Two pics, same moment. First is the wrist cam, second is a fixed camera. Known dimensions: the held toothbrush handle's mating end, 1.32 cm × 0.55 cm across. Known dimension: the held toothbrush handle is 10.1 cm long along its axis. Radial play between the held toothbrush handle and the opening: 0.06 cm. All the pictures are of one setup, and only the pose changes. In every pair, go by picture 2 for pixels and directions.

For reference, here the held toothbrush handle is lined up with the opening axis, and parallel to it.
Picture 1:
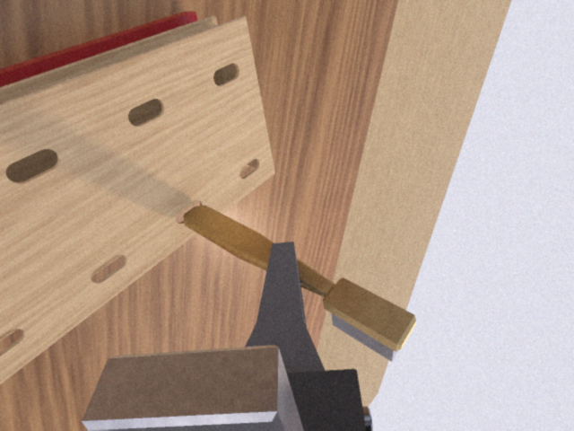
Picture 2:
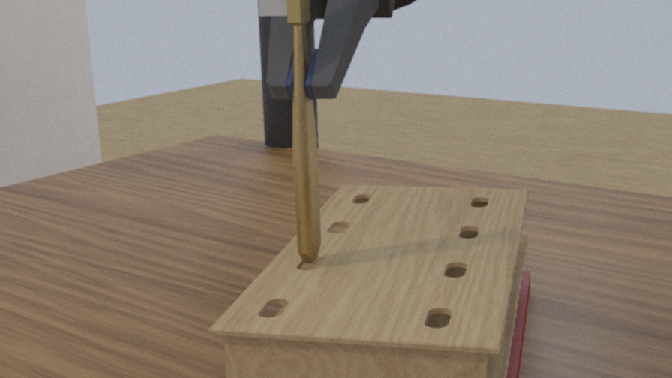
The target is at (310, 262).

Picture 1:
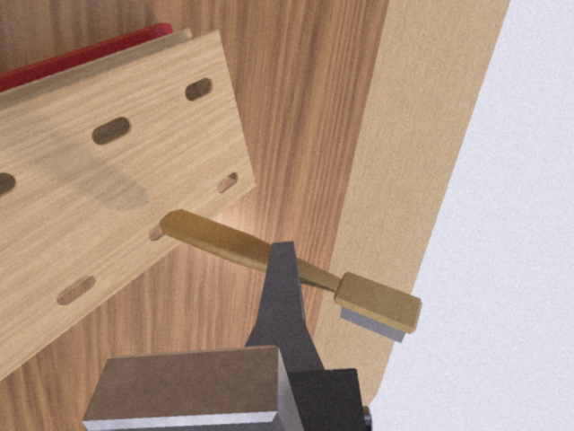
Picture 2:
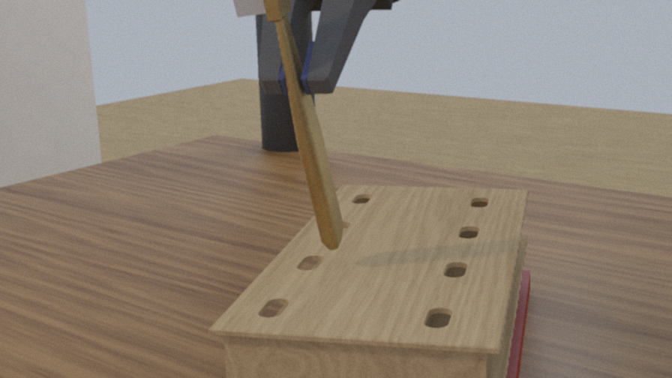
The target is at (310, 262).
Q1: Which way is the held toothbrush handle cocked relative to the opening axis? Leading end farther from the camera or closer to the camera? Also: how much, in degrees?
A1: Farther, 10.5°
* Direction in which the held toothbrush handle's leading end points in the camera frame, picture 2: [0.21, 0.88, 0.42]

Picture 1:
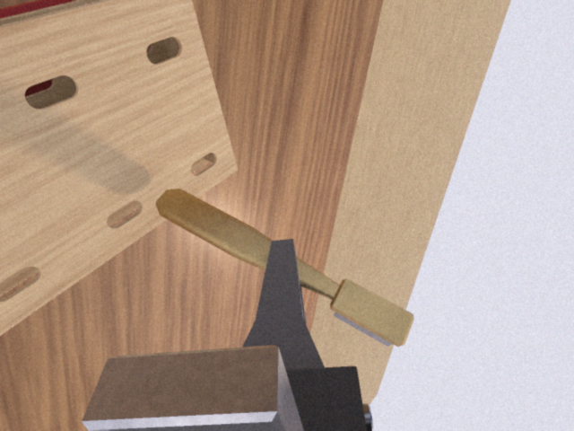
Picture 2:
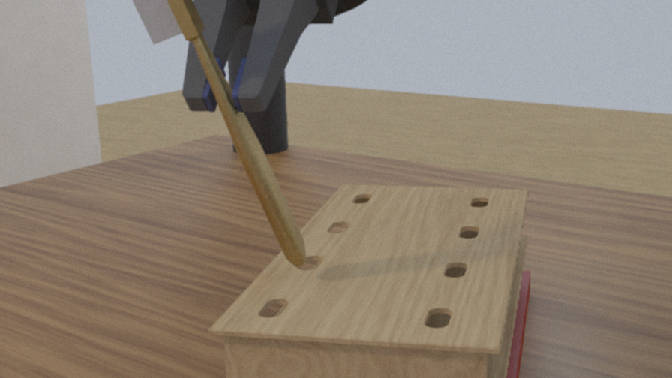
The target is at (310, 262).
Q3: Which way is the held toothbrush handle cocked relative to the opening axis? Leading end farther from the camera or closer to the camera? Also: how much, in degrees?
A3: Farther, 5.7°
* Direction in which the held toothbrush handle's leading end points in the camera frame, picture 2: [0.38, 0.86, 0.34]

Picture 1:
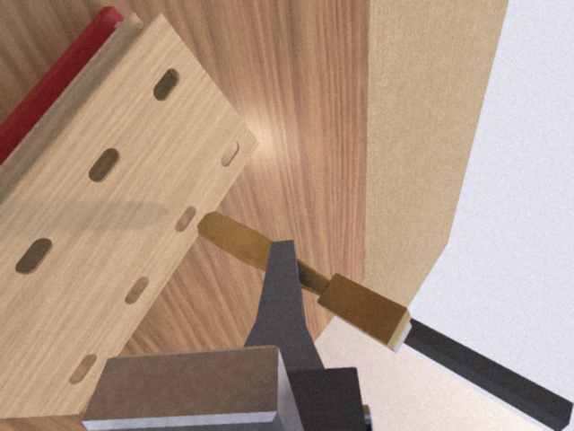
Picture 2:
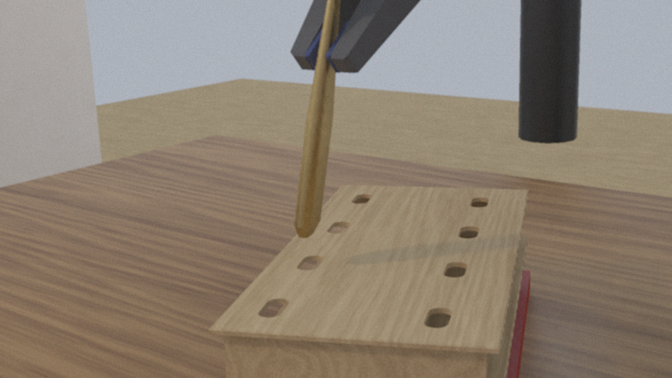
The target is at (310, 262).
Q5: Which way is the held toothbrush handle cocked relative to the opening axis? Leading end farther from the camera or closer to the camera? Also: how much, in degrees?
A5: Farther, 2.2°
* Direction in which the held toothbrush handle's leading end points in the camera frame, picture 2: [-0.12, 0.95, 0.28]
